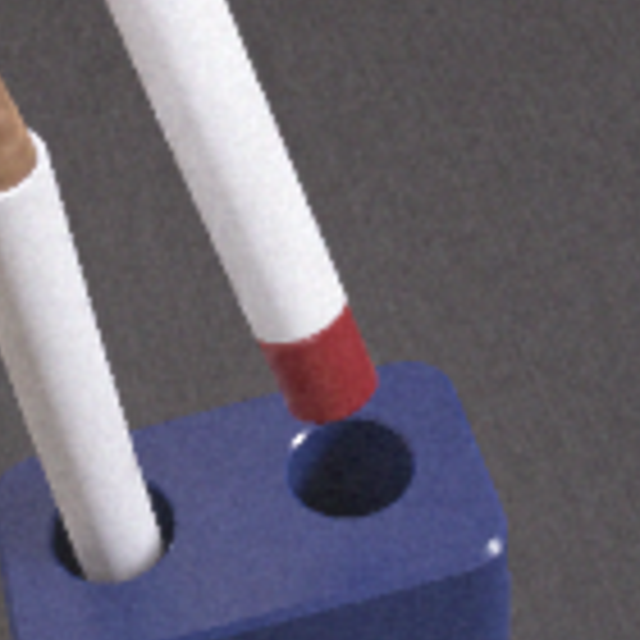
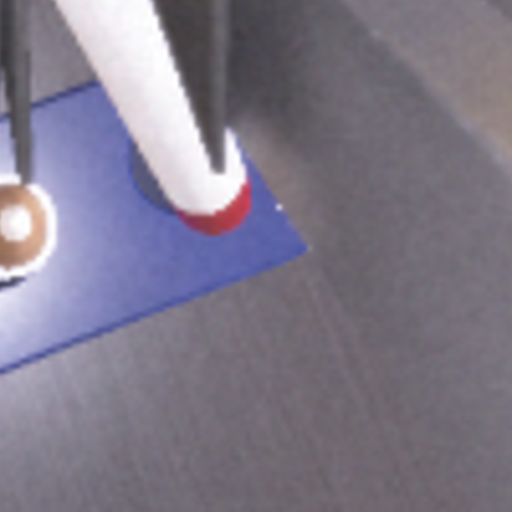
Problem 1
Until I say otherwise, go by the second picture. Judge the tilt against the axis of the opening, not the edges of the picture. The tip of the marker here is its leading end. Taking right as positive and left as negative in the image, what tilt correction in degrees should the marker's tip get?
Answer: -16°

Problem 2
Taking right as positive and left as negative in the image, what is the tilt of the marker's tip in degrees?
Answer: 16°

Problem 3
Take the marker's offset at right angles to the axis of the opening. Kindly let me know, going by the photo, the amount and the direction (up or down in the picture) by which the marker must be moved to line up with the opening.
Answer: Up, 7 mm

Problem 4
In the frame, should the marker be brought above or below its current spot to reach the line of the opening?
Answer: Above

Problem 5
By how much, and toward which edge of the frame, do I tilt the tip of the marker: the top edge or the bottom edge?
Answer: 13° toward the top edge
